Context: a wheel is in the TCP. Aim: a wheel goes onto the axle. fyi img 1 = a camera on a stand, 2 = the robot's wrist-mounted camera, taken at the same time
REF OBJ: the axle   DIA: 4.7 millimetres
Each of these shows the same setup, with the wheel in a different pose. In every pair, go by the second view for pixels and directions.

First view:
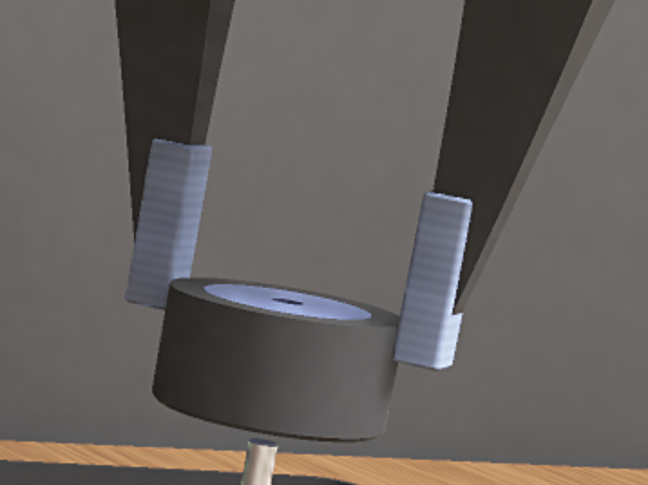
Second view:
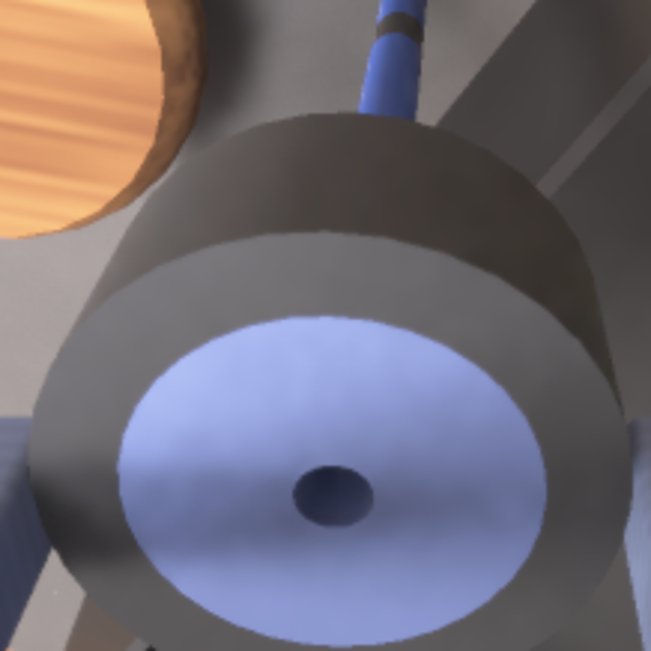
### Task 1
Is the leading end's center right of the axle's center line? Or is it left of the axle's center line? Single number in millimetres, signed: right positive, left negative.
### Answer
0.1
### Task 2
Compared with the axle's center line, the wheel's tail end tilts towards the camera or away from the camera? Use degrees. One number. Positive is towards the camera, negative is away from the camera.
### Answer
0
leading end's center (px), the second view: x=356, y=336
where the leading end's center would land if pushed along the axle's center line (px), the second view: x=360, y=306
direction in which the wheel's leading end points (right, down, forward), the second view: [0.00, -0.49, 0.87]

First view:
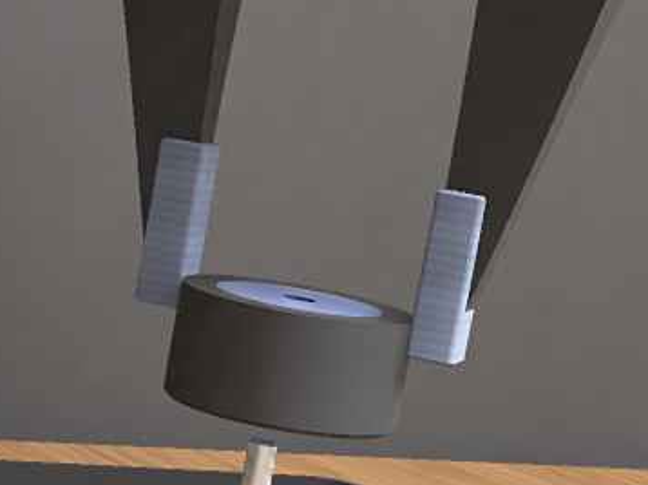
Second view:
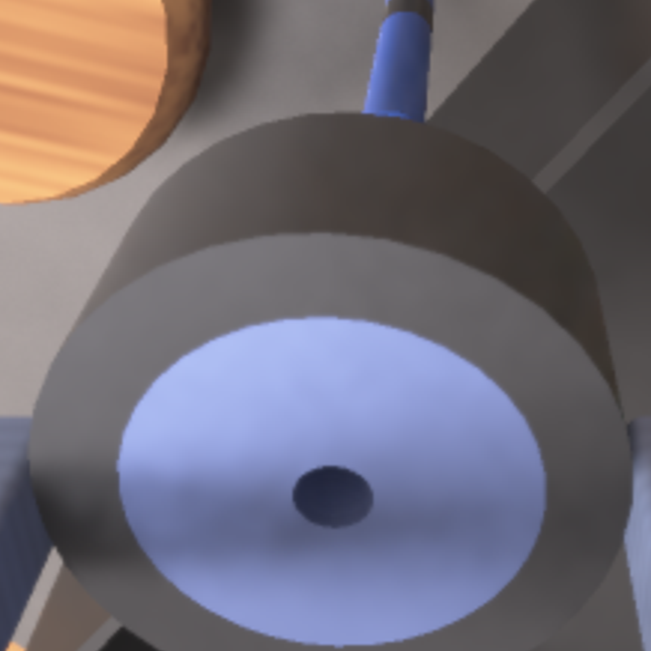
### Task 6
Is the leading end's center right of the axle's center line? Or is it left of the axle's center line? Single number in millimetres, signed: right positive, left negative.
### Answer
-0.4
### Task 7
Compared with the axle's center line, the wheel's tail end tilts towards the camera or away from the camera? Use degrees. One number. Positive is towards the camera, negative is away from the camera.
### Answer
0
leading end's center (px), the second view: x=358, y=335
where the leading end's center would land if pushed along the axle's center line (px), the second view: x=363, y=302
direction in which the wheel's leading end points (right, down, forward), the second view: [0.00, -0.49, 0.87]

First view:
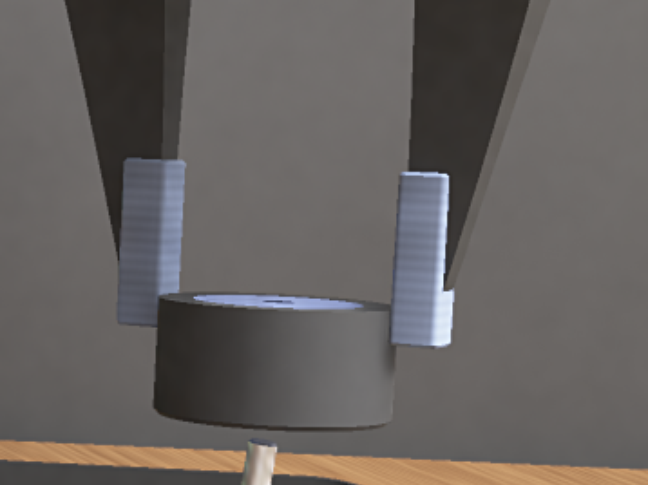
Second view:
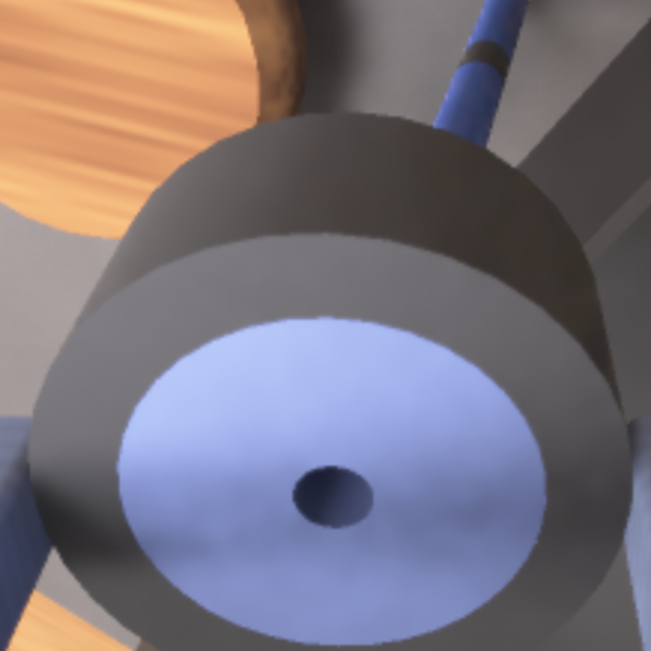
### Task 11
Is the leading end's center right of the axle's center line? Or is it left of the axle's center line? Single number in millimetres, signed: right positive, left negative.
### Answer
-2.4
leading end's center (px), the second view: x=357, y=335
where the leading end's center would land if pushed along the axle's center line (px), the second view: x=369, y=305
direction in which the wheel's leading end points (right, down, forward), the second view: [0.00, -0.49, 0.87]
